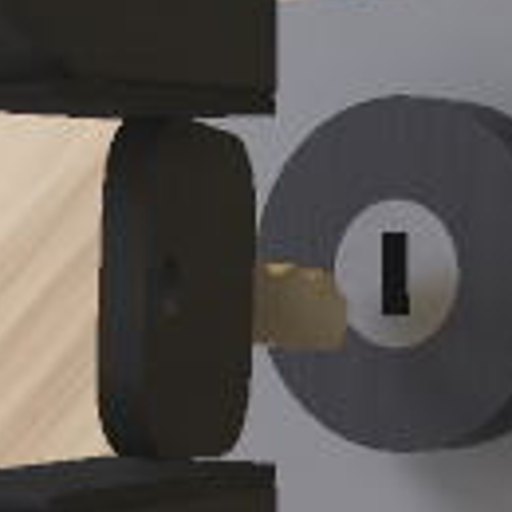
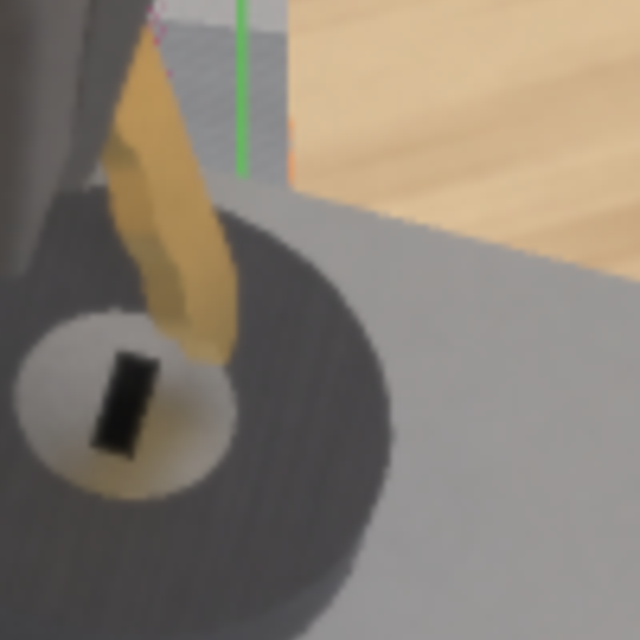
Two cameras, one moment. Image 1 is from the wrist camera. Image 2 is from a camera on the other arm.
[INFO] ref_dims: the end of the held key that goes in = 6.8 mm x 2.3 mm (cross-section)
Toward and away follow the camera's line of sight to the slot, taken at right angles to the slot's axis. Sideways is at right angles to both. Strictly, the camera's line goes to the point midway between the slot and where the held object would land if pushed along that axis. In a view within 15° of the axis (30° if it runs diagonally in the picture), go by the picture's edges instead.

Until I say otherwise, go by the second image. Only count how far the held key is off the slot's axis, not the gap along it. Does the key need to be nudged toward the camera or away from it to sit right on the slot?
Toward it
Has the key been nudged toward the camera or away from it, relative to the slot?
Away from it
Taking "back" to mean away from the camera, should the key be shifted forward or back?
forward
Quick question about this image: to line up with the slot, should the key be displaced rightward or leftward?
It should be displaced leftward.
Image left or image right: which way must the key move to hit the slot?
Image left
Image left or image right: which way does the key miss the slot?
Image right
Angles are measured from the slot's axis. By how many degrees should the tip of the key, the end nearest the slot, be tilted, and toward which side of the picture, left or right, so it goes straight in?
19.5° to the left
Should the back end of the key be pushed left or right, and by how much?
Right, 19.5°
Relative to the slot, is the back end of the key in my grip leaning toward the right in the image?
No
